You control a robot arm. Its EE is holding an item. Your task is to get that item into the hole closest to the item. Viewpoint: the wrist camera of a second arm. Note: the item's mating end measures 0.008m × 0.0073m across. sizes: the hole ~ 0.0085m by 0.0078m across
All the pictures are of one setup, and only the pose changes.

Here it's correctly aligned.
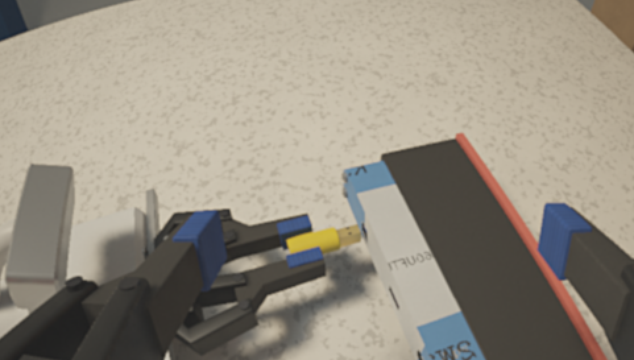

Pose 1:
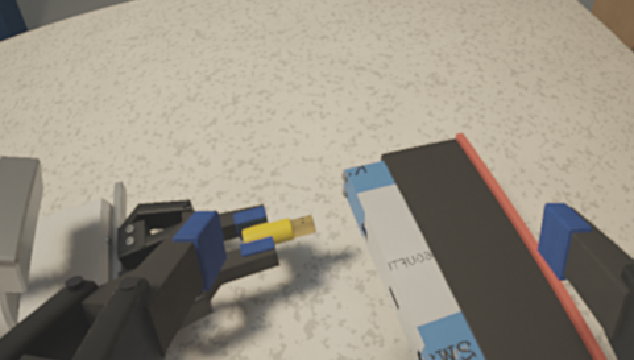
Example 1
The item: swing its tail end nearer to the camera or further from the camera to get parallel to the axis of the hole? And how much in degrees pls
nearer, 2.4°
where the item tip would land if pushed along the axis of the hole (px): [357, 211]

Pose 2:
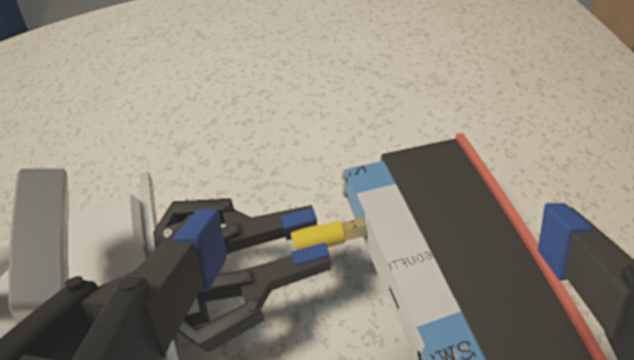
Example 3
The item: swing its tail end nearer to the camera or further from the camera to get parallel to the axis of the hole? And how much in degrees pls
nearer, 1.1°
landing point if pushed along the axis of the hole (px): [364, 225]

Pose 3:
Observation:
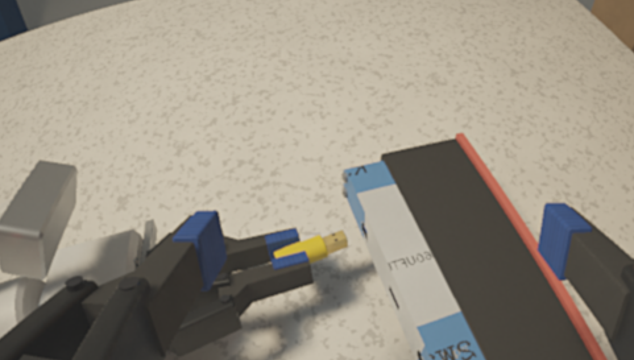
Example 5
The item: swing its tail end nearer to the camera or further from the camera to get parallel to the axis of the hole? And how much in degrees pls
further, 1.4°
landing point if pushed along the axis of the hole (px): [364, 232]

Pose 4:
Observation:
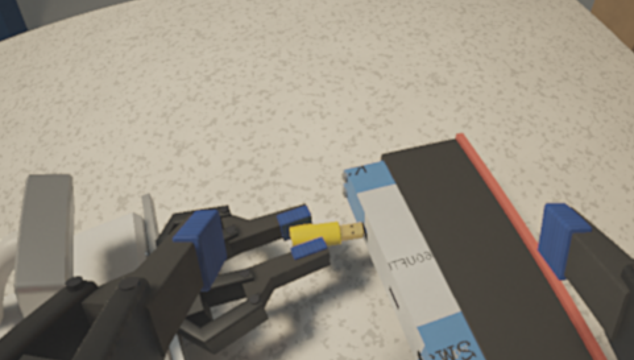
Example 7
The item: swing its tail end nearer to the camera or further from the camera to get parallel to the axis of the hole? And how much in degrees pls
nearer, 4.3°
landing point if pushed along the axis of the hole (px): [363, 229]

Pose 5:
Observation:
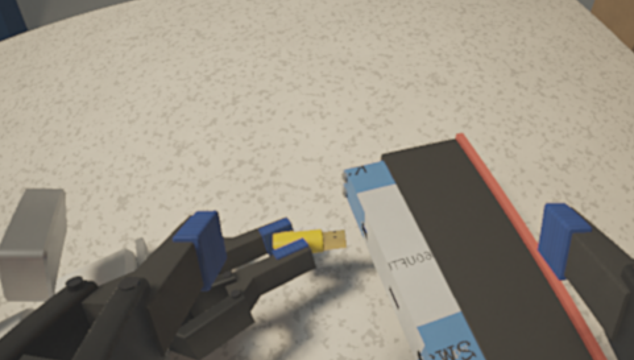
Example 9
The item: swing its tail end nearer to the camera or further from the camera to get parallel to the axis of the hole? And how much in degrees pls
nearer, 7.2°
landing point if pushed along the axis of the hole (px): [364, 232]

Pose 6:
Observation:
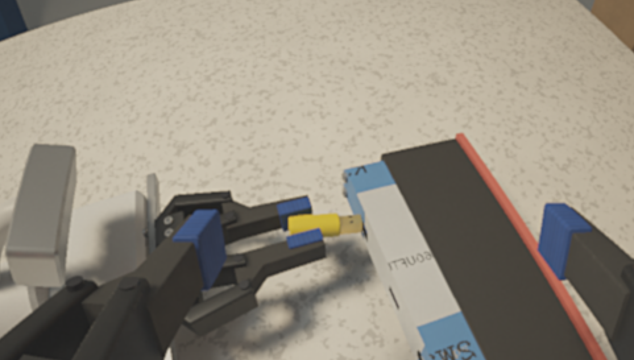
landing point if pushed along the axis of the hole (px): [362, 222]

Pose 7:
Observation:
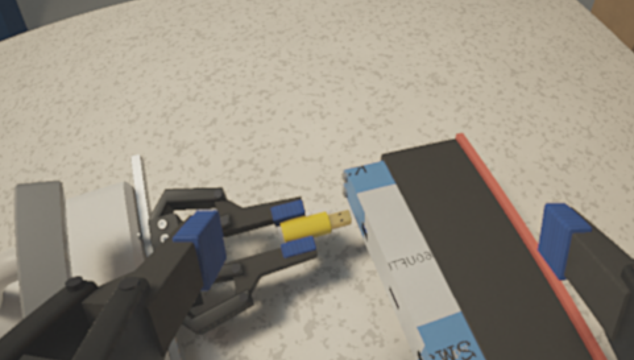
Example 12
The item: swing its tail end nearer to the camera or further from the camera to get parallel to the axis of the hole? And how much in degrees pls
0.0°
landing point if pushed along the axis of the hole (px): [356, 214]
